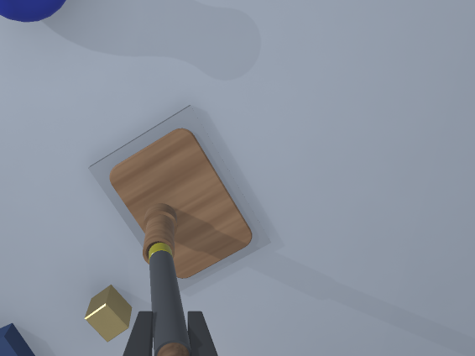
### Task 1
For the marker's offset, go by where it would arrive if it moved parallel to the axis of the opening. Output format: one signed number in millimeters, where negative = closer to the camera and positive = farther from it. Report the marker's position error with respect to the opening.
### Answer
-1.0

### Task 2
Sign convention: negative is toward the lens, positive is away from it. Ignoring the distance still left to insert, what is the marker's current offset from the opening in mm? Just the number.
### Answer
-1.0

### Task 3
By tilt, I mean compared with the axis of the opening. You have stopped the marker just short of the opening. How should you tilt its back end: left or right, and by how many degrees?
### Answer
Left, 4°

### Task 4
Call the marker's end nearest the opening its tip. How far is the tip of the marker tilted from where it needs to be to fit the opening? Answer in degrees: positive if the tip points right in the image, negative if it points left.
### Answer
-4°

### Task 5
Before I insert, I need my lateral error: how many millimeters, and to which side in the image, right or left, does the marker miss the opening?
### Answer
0.9 mm, right

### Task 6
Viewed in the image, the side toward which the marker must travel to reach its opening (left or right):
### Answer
Left

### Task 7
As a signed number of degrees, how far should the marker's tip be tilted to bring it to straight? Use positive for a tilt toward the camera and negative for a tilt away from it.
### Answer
+4°

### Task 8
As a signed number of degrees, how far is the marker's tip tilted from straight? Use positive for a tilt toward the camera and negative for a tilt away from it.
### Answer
-4°

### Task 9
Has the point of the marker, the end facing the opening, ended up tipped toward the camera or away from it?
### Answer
Away from it
